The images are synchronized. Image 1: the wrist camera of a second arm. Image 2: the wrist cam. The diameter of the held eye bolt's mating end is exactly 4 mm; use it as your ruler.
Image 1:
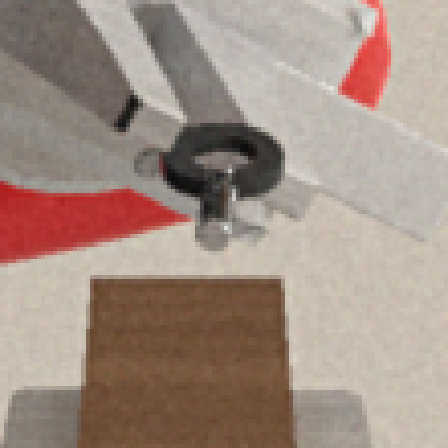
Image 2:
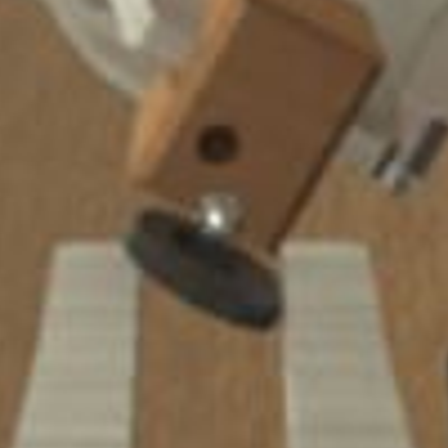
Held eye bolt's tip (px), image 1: (213, 237)
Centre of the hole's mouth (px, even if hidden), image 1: (210, 408)
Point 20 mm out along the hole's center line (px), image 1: (208, 288)
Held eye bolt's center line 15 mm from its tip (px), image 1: (221, 167)
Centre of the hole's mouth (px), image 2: (219, 146)
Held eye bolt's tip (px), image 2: (220, 214)
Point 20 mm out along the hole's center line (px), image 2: (220, 200)
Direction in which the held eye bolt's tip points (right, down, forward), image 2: [0.09, -0.12, 0.99]
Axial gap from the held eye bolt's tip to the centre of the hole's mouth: 28 mm
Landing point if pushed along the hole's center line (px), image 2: (218, 136)
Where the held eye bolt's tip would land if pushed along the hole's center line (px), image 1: (217, 401)

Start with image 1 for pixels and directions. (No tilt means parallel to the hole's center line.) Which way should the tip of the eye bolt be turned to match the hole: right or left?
Right

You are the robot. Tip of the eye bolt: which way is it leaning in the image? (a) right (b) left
b

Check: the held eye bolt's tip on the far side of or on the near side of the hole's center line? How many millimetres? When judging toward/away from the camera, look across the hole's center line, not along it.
Near side, 1 mm

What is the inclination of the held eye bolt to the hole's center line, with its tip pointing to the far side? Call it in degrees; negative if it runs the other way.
-1

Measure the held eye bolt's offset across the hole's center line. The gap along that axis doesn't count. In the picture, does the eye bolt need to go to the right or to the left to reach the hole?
It needs to go to the left.

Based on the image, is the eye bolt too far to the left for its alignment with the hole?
No
